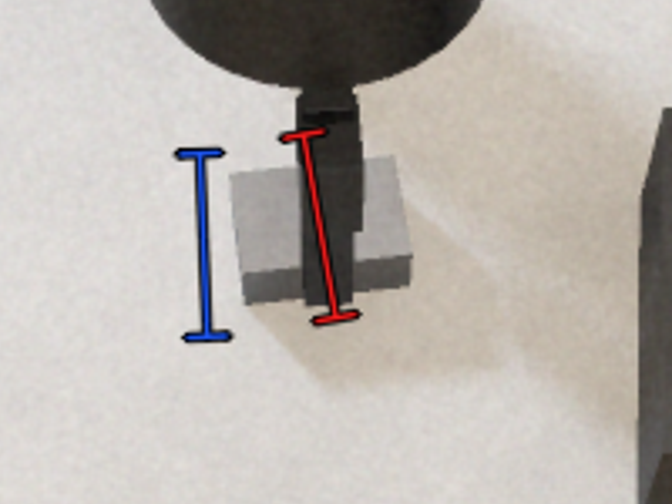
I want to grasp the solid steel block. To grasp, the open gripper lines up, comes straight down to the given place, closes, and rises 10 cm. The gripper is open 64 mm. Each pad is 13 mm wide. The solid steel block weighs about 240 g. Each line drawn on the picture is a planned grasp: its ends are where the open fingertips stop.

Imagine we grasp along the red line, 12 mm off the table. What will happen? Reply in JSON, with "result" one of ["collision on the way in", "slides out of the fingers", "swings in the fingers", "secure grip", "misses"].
{"result": "secure grip"}
